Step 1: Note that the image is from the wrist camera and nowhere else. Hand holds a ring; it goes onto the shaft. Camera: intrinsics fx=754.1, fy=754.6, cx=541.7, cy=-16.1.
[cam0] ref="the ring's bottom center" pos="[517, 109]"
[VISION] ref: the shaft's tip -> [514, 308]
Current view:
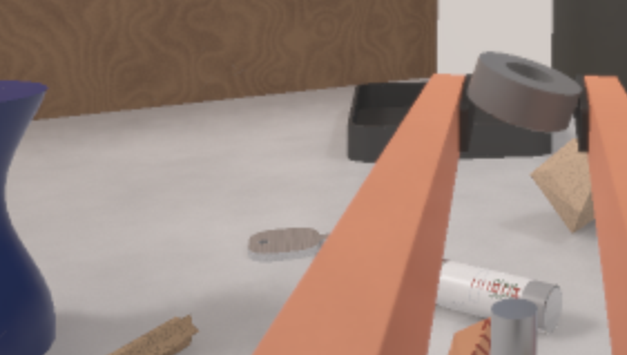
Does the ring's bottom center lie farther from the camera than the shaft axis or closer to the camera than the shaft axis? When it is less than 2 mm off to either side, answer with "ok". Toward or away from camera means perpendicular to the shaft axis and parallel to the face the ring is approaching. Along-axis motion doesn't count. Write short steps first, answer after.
Bottom at [517, 109], shaft at [514, 308]
Gap along the axis ≈ 36.0 mm
Pushed straight on, it lands at [514, 311]
Its miss has a component of 3.2 px closer to the camera
Scale that way ≈ 2.6 px/mm
Offset = 3.2 / 2.6 = 1.2 mm
=> ok
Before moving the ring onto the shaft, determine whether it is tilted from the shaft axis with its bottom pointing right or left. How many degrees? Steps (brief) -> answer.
Bottom at [517, 109]
10 mm back along its center line: [535, 56]
If it were straight, that would be at [518, 52]
The difference has a component of 17.3 px right
At about 5.72 px/mm, that's 17.3 / 5.72 = 3.0 mm
Its top leans asin(3.0 / 10) = 17° that way, so its bottom points left
=> 17° left
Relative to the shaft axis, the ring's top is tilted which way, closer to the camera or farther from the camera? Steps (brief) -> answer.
If it were straight, the ring would be seen about 79° from end-on
It's seen about 74° from end-on
Its top leans 79 - 74 = 5° closer to the camera, so its bottom points farther from the camera
=> Closer
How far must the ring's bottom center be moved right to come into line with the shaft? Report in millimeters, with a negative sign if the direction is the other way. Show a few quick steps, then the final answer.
Bottom at [517, 109], shaft at [514, 308]
Gap along the axis ≈ 36.0 mm
Pushed straight on, it lands at [514, 311]
Its miss has a component of 0.3 px left
Scale that way ≈ 5.62 px/mm
Offset = 0.3 / 5.62 = 0.1 mm
=> 0.1
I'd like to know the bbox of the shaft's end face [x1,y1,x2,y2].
[491, 298, 537, 319]
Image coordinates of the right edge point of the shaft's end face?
[537, 308]
